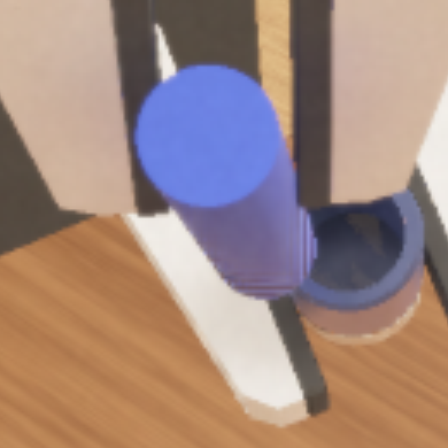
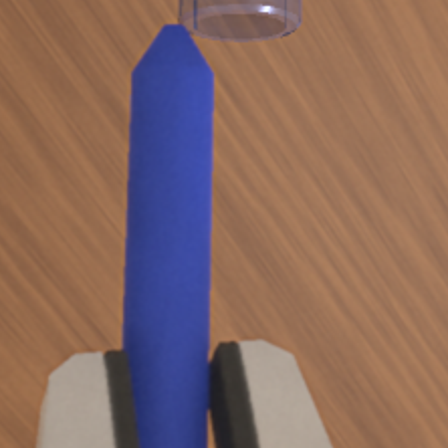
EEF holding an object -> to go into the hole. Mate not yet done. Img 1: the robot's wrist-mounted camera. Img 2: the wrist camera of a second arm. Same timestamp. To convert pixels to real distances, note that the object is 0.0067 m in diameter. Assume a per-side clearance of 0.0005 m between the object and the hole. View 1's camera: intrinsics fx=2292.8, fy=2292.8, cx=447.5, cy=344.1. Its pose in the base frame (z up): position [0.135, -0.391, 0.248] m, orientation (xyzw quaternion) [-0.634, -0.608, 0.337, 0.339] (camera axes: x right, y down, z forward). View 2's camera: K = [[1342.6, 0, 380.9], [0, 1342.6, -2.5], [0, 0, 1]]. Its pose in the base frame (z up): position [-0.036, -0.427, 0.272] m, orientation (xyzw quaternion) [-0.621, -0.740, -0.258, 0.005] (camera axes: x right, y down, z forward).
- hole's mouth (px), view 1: [347, 234]
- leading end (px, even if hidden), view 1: [267, 255]
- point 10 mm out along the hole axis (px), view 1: [342, 210]
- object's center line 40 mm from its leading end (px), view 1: [215, 150]
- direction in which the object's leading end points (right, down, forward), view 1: [-0.02, 0.09, 1.00]
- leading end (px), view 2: [174, 27]
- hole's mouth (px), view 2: [240, 26]
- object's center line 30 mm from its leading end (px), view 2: [164, 406]
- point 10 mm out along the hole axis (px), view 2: [238, 145]
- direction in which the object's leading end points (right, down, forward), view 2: [-0.02, -0.96, 0.29]
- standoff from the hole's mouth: 0 mm
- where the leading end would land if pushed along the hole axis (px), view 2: [174, 25]
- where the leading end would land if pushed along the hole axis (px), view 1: [267, 256]

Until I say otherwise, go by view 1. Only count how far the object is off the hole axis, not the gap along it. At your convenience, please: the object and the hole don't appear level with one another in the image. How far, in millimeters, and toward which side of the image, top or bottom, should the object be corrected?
Toward the top, 1 mm

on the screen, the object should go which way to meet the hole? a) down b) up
b

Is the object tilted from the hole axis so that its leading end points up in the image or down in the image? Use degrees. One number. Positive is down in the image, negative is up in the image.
-1

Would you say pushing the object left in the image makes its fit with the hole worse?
Yes

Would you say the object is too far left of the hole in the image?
Yes
